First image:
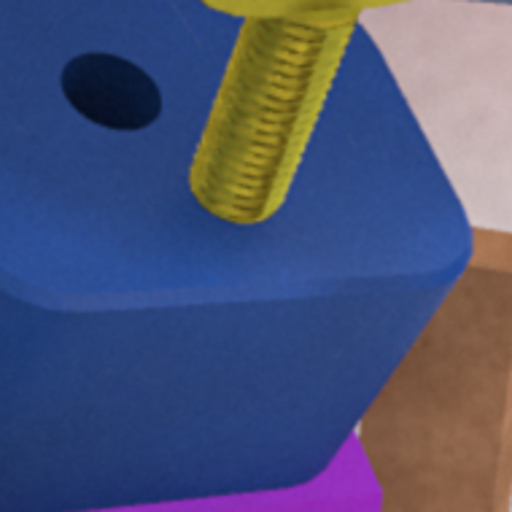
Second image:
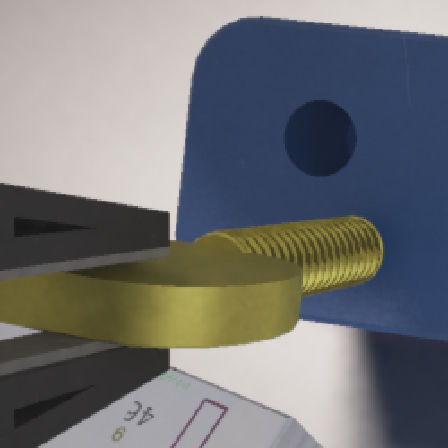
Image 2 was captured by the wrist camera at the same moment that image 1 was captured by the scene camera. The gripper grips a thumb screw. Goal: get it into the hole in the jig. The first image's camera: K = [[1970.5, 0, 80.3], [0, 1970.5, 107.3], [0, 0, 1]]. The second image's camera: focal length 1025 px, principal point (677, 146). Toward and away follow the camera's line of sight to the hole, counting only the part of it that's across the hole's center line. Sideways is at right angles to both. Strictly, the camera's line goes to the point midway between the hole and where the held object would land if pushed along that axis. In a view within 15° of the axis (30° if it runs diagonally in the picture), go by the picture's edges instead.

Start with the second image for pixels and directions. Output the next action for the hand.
Tilt the thumb screw's tail end 7° towards the camera, pivoting on its leading end. Move the thumb screw 16.5 mm up in the image and 4.6 mm away from the camera. Then push it straight in.
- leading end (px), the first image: (234, 188)
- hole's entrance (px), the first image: (111, 91)
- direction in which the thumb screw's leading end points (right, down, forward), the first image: [-0.19, 0.66, 0.73]
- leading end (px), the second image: (355, 249)
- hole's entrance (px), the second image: (320, 138)
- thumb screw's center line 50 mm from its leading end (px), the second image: (63, 299)
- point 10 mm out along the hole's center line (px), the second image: (284, 137)
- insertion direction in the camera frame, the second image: [0.13, 0.00, 0.99]
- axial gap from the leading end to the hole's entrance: 1.8 mm
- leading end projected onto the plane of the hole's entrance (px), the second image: (361, 248)
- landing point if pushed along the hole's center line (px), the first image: (228, 199)
